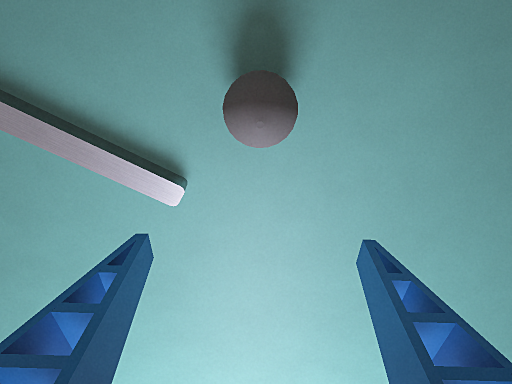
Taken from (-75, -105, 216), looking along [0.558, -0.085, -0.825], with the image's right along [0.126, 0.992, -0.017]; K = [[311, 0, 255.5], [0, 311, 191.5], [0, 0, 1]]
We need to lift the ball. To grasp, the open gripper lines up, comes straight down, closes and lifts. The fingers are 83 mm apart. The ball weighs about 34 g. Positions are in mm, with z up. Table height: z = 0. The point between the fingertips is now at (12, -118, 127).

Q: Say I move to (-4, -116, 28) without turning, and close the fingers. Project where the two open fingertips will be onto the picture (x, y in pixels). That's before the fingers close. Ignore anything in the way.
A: (193, 116) and (324, 120)

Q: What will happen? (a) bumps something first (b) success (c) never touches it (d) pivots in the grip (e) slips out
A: b

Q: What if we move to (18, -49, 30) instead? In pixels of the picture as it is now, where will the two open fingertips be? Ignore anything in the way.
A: (300, 137) and (429, 141)

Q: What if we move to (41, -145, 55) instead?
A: (157, 202) and (285, 205)
